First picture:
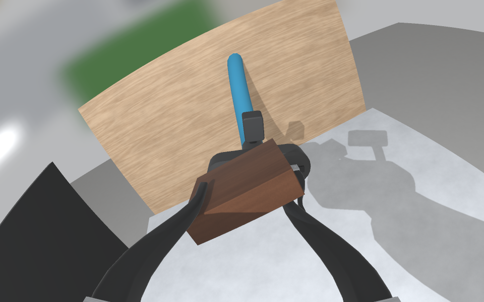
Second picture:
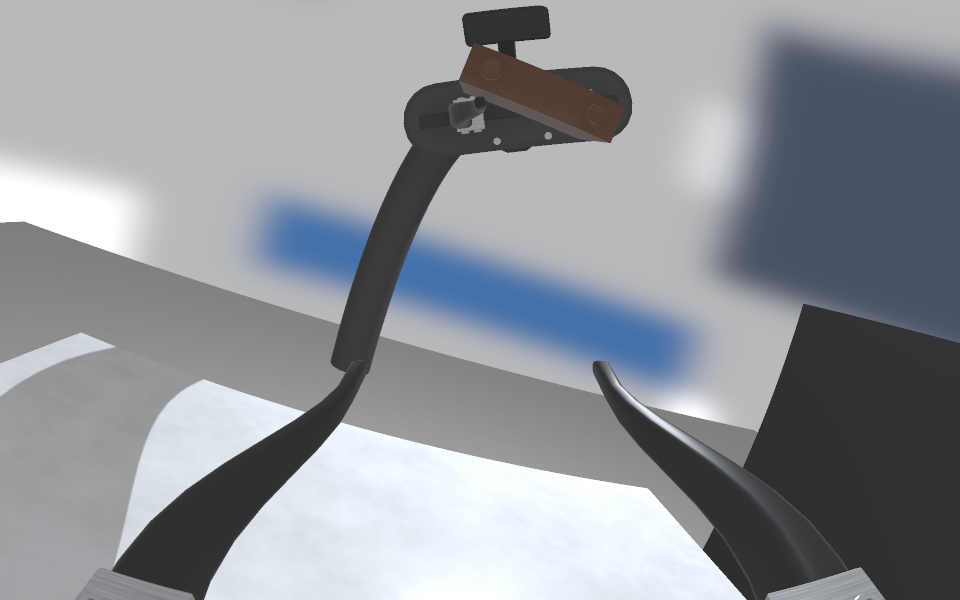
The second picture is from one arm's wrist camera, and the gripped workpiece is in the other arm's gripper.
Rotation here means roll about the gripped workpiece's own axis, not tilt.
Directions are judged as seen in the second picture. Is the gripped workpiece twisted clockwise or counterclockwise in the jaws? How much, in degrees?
29 degrees clockwise

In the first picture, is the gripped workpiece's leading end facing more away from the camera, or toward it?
away

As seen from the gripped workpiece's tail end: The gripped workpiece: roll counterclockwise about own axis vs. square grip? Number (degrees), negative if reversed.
29

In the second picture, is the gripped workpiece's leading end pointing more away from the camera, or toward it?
toward
